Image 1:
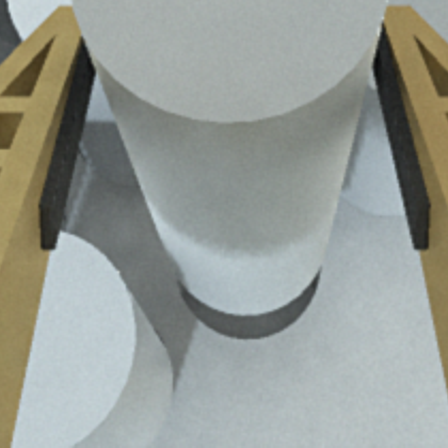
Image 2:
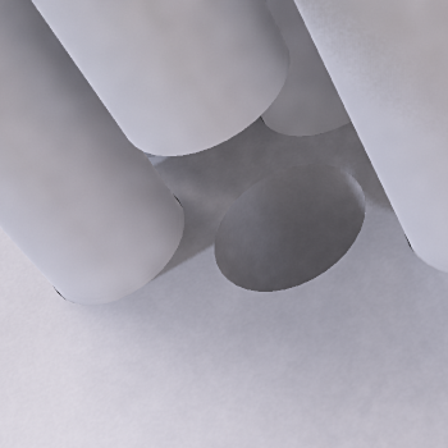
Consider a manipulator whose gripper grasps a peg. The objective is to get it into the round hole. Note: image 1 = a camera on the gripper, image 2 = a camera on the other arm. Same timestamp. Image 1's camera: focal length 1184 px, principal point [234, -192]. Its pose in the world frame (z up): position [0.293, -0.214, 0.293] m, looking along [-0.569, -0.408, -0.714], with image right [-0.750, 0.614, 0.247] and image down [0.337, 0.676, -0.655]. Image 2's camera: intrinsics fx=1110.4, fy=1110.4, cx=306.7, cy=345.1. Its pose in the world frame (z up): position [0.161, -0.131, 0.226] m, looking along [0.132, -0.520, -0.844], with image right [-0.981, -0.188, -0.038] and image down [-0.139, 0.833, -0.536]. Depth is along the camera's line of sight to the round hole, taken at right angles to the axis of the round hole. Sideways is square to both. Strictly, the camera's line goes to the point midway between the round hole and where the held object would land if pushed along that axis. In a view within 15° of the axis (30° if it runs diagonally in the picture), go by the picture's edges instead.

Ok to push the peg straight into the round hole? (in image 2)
Yes. It's lined up and straight, so slide it straight in.
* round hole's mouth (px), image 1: [247, 259]
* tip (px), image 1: [245, 226]
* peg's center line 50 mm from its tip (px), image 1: [240, 147]
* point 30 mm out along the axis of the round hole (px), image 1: [245, 228]
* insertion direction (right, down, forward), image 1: [0.02, 0.50, 0.86]
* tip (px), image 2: [204, 87]
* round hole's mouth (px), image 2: [288, 225]
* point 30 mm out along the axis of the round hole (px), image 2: [212, 99]
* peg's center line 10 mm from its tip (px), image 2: [173, 35]
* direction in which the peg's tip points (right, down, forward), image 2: [0.36, 0.55, 0.75]
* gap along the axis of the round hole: 32.6 mm
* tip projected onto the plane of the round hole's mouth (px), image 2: [287, 226]
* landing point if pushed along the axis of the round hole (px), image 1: [247, 260]
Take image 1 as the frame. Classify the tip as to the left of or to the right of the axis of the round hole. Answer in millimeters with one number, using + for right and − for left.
0.0
